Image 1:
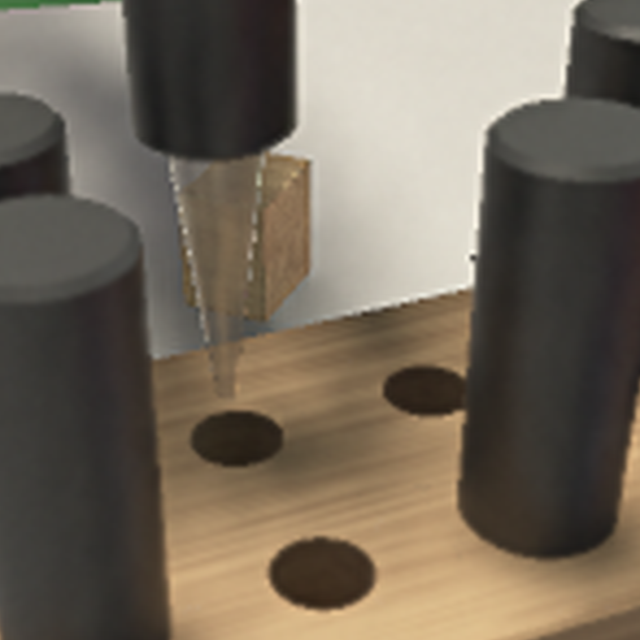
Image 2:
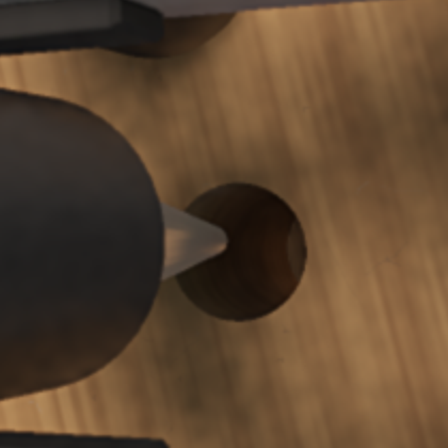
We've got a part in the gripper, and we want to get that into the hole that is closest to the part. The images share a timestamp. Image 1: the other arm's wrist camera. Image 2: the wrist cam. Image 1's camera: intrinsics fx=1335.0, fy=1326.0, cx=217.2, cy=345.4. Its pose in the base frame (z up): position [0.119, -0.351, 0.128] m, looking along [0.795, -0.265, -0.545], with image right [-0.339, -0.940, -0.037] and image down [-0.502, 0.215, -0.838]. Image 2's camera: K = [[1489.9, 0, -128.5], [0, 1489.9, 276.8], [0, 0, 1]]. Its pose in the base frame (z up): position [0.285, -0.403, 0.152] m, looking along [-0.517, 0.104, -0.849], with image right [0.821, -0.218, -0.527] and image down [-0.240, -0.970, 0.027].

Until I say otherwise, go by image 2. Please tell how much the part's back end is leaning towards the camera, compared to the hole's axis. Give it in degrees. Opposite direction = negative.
0.7
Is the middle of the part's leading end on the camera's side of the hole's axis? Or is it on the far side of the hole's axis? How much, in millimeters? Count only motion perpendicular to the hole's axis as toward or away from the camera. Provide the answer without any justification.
0.2 mm to the camera's side
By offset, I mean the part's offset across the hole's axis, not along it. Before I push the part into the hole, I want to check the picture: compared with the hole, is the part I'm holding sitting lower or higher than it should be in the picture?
higher
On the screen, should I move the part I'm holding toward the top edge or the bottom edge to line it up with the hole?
bottom
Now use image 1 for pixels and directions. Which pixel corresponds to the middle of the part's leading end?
[226, 395]
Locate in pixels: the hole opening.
[236, 437]
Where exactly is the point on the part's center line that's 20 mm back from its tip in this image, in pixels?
[220, 253]
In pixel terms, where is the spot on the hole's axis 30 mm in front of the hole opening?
[228, 227]
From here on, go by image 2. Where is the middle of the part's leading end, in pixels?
[213, 240]
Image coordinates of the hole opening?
[237, 252]
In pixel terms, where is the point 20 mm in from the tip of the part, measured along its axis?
[122, 241]
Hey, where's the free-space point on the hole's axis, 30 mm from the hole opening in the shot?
[96, 257]
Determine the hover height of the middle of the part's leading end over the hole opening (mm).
6.5
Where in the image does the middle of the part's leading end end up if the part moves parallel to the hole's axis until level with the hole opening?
[238, 239]
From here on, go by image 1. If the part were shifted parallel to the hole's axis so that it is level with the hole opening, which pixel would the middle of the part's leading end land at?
[228, 437]
